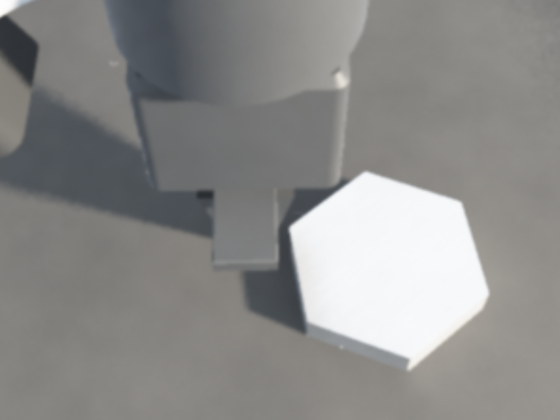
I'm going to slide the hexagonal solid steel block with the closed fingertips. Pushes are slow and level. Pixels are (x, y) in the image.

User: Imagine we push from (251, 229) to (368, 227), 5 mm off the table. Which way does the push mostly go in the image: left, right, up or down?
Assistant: right

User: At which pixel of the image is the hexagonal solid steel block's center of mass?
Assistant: (385, 267)

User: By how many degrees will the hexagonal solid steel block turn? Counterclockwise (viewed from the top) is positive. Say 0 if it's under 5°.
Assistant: -25
